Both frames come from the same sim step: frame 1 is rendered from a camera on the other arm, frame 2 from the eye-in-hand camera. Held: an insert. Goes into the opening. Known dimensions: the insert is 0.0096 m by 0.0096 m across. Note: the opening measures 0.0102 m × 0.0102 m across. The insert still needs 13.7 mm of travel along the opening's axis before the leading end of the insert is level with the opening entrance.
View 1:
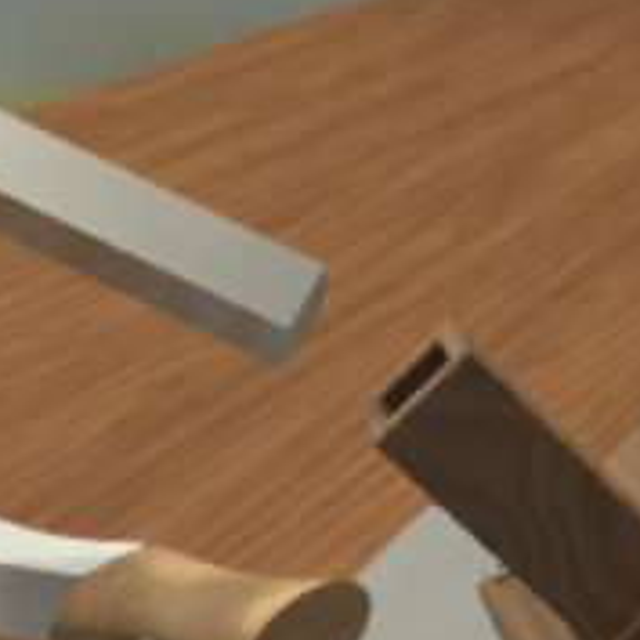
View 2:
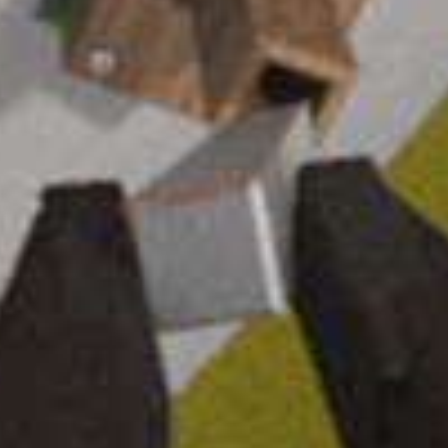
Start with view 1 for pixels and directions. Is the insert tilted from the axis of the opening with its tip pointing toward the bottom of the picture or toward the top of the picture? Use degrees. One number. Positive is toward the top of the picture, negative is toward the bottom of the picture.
+18

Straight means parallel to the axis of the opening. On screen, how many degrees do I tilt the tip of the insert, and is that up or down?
18°, down

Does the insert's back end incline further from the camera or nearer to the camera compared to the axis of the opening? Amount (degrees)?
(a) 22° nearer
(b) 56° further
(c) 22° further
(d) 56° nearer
c

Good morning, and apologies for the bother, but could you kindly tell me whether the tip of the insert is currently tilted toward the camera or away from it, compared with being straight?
Toward

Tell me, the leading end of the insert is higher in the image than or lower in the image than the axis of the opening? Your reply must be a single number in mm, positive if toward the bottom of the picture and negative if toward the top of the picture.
+3.3

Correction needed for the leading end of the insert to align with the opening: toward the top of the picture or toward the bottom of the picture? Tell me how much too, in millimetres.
3.3 mm up

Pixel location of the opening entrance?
(411, 379)

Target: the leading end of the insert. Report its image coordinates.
(308, 320)

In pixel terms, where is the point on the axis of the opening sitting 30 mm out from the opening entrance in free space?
(226, 203)

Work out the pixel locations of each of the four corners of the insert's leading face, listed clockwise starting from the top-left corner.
(327, 275), (320, 311), (289, 364), (295, 329)

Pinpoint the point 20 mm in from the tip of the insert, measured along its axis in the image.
(152, 245)

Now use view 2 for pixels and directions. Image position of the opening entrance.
(284, 102)

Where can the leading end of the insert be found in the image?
(275, 147)

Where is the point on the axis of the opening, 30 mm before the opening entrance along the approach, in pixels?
(316, 228)

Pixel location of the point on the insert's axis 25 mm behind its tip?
(262, 168)

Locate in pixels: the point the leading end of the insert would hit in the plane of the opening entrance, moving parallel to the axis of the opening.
(263, 94)

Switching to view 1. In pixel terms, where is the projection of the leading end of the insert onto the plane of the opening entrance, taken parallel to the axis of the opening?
(391, 398)
